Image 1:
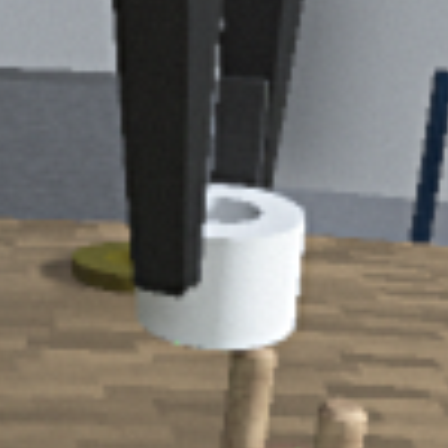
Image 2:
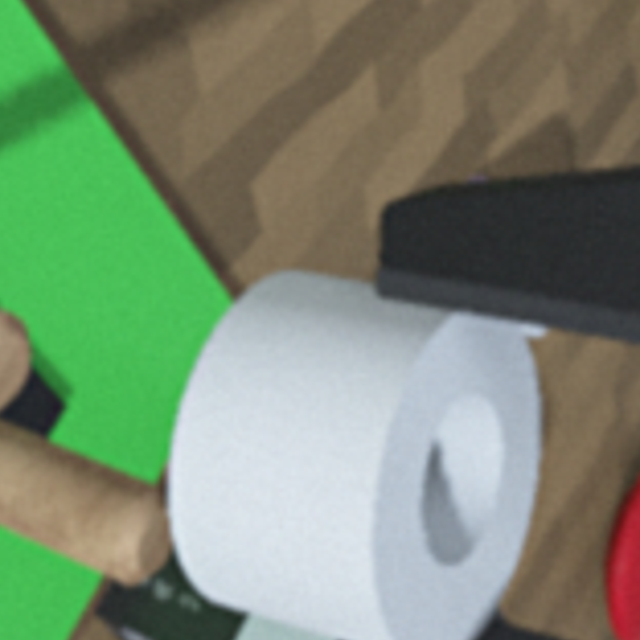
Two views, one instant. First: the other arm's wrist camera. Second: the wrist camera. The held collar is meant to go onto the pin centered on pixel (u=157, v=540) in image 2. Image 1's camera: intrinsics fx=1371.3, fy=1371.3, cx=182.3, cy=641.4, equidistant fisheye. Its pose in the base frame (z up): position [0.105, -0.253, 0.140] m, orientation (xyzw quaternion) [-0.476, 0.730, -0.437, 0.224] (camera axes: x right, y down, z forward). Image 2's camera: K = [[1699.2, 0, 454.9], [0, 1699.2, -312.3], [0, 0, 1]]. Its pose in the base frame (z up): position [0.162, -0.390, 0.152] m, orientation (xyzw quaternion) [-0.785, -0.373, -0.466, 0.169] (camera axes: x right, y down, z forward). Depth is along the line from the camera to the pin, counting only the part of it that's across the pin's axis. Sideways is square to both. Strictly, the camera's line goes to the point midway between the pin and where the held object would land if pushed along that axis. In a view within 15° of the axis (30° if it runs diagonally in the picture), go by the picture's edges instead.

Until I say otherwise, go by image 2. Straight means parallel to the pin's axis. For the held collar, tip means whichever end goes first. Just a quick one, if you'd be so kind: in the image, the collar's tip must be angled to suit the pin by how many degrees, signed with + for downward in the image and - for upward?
-6°

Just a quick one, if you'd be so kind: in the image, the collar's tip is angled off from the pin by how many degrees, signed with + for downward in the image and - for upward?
+6°

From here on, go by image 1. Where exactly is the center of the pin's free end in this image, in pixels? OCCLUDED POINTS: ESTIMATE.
(254, 344)

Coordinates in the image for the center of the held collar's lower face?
(214, 317)

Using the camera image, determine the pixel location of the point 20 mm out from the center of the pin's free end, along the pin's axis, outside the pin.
(268, 225)

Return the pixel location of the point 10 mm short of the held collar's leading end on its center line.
(219, 257)

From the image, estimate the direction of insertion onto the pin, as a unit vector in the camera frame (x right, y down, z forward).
[-0.09, 0.85, 0.52]

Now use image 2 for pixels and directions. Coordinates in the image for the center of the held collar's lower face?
(267, 432)

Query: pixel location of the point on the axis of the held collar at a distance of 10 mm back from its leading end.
(374, 457)

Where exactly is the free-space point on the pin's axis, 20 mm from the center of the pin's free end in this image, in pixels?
(369, 634)

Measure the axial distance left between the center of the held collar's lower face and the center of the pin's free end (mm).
6.2

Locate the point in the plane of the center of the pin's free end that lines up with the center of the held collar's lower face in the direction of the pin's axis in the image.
(206, 408)

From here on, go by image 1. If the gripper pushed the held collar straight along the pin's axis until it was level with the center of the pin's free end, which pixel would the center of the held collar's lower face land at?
(210, 355)
